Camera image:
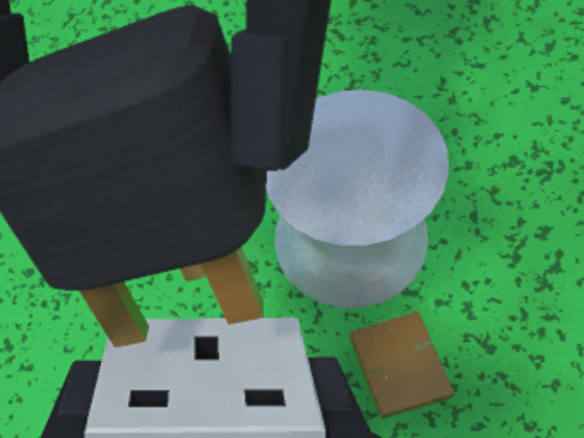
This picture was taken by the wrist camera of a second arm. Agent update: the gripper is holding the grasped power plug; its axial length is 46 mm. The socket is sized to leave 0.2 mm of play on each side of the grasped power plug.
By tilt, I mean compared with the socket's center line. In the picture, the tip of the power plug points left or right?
right
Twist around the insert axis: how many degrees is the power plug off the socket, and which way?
8°, clockwise
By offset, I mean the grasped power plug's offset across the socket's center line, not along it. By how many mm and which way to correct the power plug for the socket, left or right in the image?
2.2 mm right
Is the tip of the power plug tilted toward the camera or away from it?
away
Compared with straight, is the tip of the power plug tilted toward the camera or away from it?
The tip is tilted 9° away from the camera.
